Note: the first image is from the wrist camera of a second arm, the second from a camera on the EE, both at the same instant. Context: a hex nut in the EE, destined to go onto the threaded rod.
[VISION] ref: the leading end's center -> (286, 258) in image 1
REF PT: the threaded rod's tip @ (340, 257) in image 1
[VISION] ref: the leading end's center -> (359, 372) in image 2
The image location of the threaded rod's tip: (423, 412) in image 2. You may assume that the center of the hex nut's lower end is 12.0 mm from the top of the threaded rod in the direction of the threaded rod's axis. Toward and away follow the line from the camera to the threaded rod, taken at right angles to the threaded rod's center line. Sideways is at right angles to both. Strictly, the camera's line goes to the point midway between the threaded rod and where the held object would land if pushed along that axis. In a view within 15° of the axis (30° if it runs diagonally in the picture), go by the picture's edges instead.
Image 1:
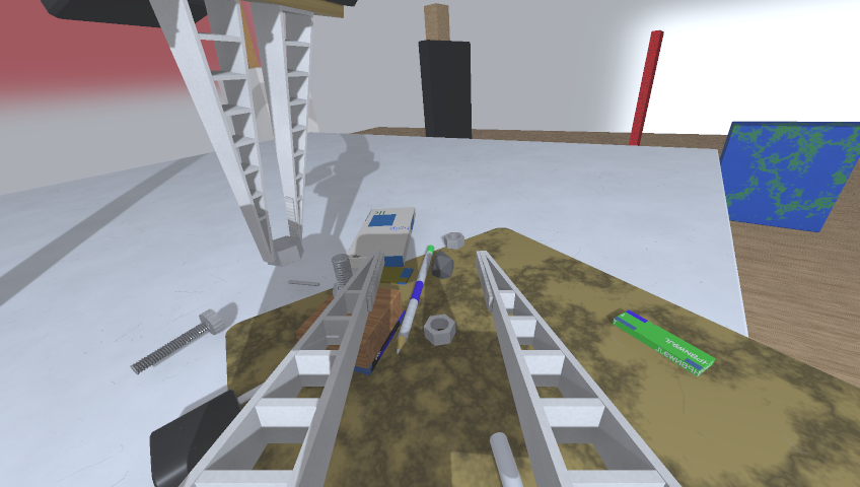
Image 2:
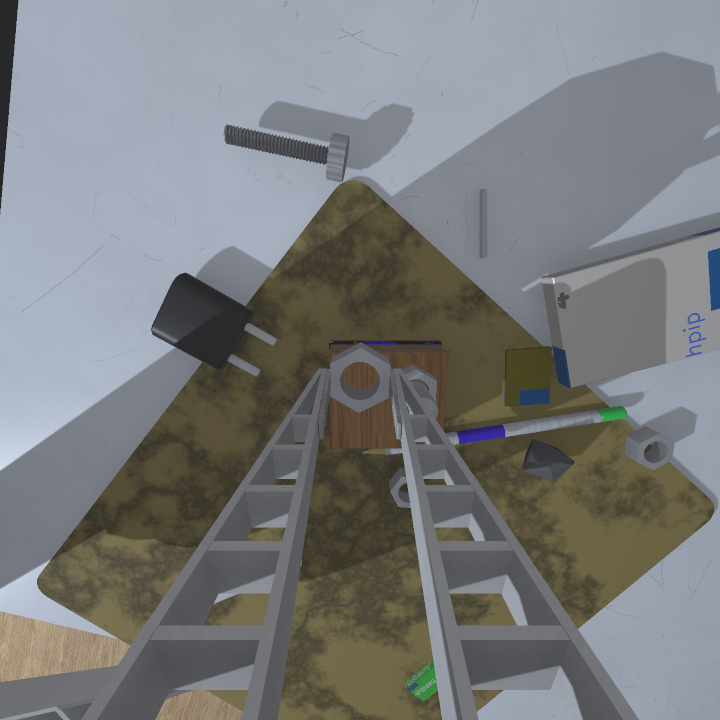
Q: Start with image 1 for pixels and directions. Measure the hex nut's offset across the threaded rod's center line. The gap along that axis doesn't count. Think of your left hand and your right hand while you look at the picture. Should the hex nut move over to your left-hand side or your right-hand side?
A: It should move over to the right-hand side.

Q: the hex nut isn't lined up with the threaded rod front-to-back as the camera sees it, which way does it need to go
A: back, away from the camera

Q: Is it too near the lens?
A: Yes
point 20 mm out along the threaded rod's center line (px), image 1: (333, 231)
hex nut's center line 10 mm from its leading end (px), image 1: (282, 243)
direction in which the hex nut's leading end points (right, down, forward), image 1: [0.08, 0.88, 0.46]
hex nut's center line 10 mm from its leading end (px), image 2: (360, 381)
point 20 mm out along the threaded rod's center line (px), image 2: (433, 433)
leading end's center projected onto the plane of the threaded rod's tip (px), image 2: (359, 364)
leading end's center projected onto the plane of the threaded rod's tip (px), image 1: (292, 274)

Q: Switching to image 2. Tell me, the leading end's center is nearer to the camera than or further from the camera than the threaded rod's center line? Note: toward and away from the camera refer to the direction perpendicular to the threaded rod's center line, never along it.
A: nearer

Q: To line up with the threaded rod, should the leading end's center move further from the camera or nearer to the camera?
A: further
